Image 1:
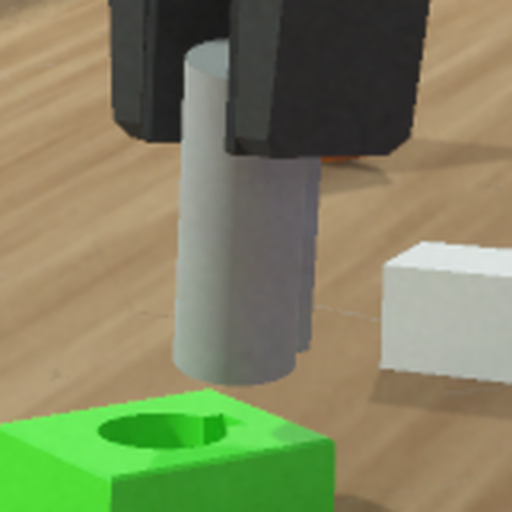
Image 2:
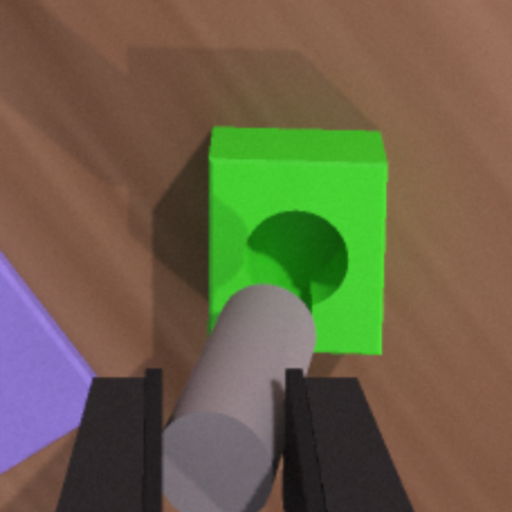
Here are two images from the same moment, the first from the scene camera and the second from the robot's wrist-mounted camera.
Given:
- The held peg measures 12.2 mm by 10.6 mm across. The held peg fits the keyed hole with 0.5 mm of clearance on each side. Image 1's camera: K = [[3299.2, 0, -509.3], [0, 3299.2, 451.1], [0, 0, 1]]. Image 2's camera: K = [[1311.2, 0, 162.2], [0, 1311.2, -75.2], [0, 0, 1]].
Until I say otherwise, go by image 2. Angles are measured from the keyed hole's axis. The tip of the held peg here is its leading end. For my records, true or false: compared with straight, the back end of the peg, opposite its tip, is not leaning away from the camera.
True

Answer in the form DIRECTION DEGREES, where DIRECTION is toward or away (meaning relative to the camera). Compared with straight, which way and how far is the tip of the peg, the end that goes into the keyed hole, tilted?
away 4

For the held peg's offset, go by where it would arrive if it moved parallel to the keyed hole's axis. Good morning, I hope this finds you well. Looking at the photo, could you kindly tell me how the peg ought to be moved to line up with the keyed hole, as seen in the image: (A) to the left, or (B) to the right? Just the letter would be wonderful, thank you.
B

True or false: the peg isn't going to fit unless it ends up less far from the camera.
True

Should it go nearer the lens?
Yes

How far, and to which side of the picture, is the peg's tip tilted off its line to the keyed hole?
9° to the right
